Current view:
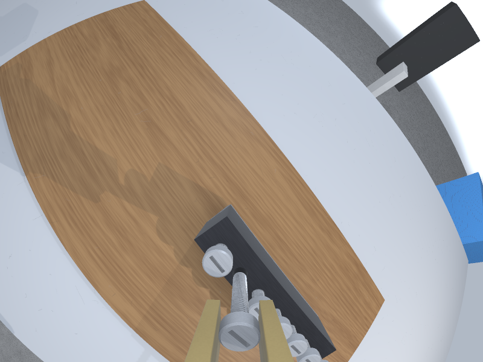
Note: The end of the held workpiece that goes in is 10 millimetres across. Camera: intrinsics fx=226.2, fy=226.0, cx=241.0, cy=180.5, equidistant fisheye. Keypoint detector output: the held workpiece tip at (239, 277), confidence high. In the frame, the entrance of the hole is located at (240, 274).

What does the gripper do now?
Shift the held workpiece 0.07 cm away from the camera. Then guide it straight in.
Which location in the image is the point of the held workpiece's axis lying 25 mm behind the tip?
(239, 295)
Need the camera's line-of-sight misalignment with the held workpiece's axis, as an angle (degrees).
26
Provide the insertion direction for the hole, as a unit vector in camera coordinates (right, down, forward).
[0.00, -0.02, 1.00]
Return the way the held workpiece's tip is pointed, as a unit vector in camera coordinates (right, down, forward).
[0.00, -0.02, 1.00]
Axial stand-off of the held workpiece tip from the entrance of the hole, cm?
0.82 cm
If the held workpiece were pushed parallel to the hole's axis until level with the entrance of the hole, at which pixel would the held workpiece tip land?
(239, 273)
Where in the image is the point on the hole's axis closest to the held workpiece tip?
(240, 278)
